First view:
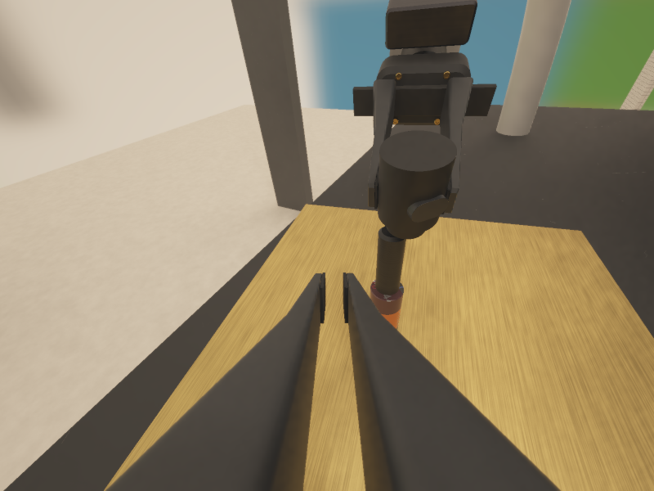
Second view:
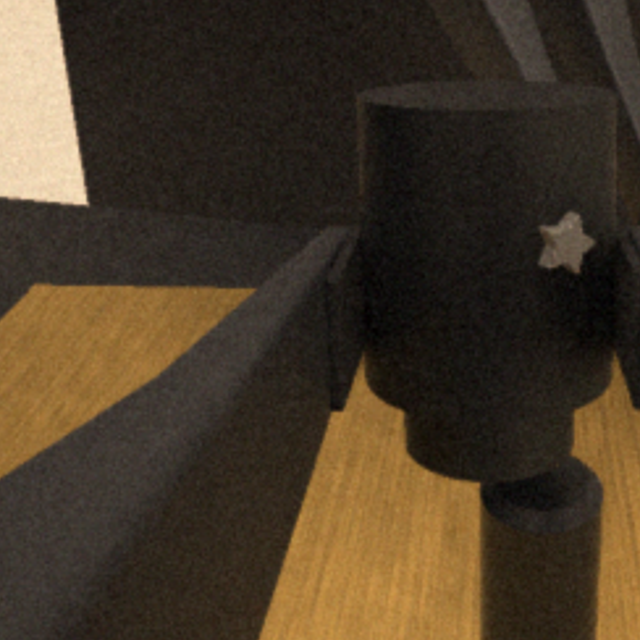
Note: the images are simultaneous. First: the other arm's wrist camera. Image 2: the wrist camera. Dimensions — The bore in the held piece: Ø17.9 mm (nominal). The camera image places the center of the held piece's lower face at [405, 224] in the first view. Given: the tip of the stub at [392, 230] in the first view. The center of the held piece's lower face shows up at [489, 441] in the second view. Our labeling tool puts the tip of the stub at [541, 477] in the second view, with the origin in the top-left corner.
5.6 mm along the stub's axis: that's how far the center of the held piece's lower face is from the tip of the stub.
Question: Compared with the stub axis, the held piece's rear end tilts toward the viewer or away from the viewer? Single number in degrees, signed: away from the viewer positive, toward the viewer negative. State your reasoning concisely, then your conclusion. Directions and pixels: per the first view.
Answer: If it were straight, the held piece would be seen about 56° from end-on
It's seen about 45° from end-on
Its rear end leans 56 - 45 = 11° toward the viewer, so its bottom points away from the viewer
=> -11

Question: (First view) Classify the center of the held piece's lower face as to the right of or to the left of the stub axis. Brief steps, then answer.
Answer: Bottom at [405, 224], stub at [392, 230]
Gap along the axis ≈ 5.6 mm
Pushed straight on, it lands at [404, 232]
Its miss has a component of 12.3 px to the right
Scale that way ≈ 1.7 px/mm
Offset = 12.3 / 1.7 = 7.2 mm
=> right

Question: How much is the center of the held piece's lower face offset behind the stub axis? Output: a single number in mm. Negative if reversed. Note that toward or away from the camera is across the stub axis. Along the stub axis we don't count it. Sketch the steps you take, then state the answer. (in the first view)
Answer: The first view: bottom at [405, 224], stub at [392, 230]
The second view: bottom at [489, 441], stub at [541, 477]
Let g be the gap along the axis, d the offset away from the first view's camera, and s the offset to the right in the first view
s ≈ 7.2 mm
In the first view it looks 4.0 mm out along the axis: 0.81 g + 0.58 d - 0.02 s = 4.0
In the second view it looks 4.4 mm out along the axis: 0.77 g - 0.63 d - 0.04 s = 4.4
Solving: g = 5.6 mm, d = -0.6 mm
=> -0.6
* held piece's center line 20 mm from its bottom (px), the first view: [409, 198]
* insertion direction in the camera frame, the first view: [0.06, 0.76, 0.65]
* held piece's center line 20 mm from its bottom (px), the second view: [488, 301]
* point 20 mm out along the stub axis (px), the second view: [544, 353]
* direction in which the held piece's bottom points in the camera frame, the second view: [0.01, 0.99, 0.17]
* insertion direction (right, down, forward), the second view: [0.00, 0.93, 0.35]
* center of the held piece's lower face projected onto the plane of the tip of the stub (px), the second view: [489, 474]
